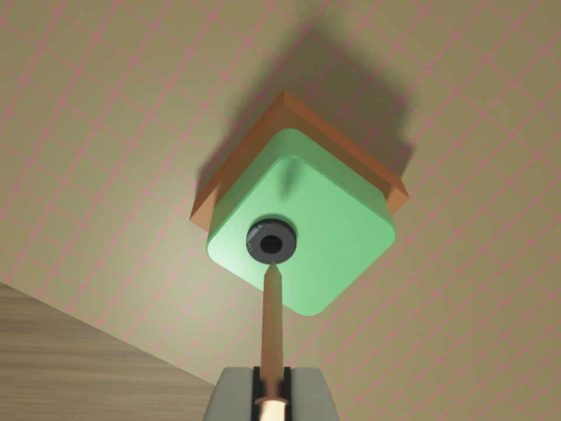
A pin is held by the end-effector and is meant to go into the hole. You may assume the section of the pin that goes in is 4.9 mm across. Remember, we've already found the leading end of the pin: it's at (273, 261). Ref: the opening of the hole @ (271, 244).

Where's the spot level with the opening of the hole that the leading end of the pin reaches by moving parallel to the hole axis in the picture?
(273, 239)
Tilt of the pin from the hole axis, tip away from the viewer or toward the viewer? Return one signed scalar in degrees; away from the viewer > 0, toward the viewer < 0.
0.0
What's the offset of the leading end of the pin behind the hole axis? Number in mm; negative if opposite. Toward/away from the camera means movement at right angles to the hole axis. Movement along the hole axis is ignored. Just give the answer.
-1.9
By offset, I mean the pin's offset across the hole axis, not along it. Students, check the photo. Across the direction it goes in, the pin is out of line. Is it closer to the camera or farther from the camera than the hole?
Closer
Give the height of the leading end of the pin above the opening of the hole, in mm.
11.6 mm
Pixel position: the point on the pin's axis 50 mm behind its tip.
(271, 405)
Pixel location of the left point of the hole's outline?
(260, 244)
